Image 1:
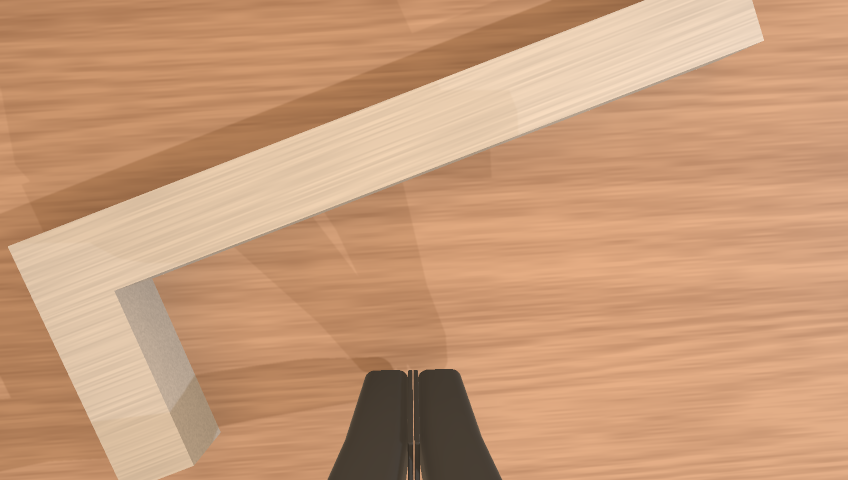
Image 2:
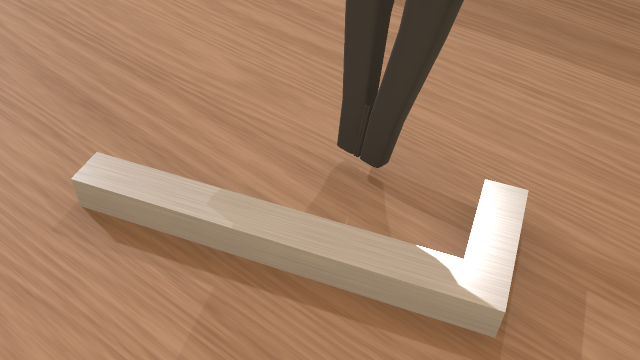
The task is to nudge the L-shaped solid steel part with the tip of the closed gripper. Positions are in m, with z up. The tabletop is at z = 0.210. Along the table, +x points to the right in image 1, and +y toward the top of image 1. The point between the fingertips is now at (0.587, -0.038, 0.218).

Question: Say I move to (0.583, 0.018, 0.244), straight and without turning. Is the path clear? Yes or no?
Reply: Yes
